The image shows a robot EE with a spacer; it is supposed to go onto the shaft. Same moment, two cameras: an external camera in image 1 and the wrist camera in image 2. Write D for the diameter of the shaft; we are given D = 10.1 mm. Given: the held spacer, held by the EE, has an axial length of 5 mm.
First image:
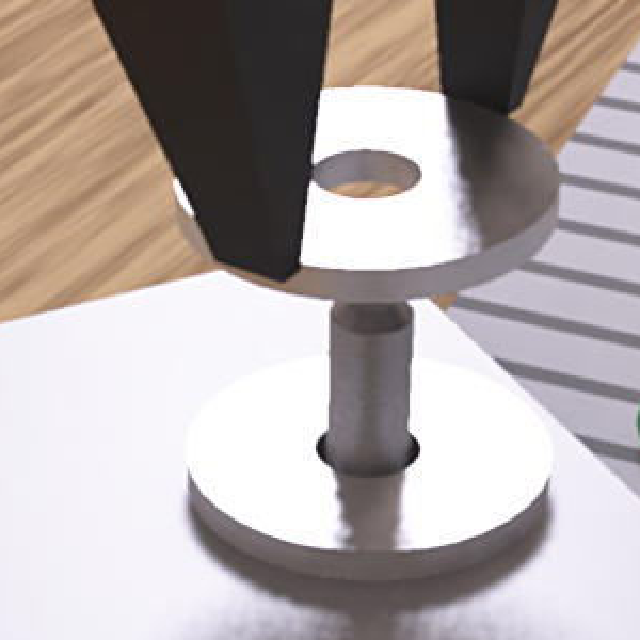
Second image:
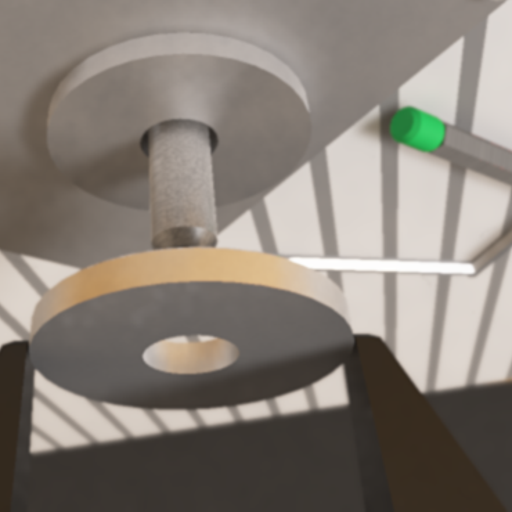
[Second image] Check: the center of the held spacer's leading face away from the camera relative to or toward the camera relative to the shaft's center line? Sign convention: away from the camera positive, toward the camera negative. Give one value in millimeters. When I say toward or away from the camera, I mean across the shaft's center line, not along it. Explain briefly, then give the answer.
The second image: leading end at [189, 323], shaft at [185, 254]
The first image: leading end at [365, 209], shaft at [372, 298]
Let g be the gap along the axis, d the offset away from the second image's camera, and s the offset to the right in the second image
s ≈ 0.1 mm
In the second image it looks 9.4 mm out along the axis: 0.88 g + 0.47 d = 9.4
In the first image it looks -1.1 mm across the axis (right is positive): 0.88 d + 0.48 s = -1.1
Solving: g = 11.4 mm, d = -1.3 mm
Answer: -1.3

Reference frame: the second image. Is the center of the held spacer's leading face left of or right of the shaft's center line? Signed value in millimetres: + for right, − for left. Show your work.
Leading end at [189, 323], shaft at [185, 254]
Gap along the axis ≈ 11.4 mm
Pushed straight on, it lands at [185, 250]
Its miss has a component of 0.6 px right
Scale that way ≈ 6.71 px/mm
Offset = 0.6 / 6.71 = 0.1 mm
Answer: 0.1

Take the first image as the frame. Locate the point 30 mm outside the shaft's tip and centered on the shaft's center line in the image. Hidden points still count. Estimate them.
[379, 64]

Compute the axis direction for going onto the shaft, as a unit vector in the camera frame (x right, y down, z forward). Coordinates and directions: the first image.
[0.05, 0.82, 0.57]

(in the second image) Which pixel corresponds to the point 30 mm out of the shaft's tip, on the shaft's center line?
[196, 468]

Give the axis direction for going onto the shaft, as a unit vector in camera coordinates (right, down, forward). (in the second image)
[-0.02, -0.77, 0.64]

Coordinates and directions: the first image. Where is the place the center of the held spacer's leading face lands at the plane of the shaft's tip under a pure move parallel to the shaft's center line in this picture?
[363, 295]

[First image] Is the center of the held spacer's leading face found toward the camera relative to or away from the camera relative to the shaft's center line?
Away

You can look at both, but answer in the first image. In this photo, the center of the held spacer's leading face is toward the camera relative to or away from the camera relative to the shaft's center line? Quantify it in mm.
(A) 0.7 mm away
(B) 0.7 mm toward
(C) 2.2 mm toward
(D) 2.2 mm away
A

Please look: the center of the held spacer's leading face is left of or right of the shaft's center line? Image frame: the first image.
Left

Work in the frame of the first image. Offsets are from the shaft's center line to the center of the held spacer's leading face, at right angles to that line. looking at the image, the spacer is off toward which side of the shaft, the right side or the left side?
the left side
